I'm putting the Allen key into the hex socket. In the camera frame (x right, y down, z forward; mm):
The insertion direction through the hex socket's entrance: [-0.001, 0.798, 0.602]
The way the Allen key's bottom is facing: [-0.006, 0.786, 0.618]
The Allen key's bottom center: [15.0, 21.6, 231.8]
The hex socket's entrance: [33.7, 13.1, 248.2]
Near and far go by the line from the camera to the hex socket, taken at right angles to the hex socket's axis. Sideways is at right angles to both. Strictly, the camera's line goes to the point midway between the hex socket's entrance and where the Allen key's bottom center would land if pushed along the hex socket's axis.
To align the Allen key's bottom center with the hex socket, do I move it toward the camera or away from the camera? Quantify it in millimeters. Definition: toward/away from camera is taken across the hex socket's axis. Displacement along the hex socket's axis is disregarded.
Away, 20.6 mm
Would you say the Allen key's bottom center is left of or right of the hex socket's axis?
Left
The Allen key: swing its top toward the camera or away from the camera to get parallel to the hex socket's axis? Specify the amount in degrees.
Away, 1 degree
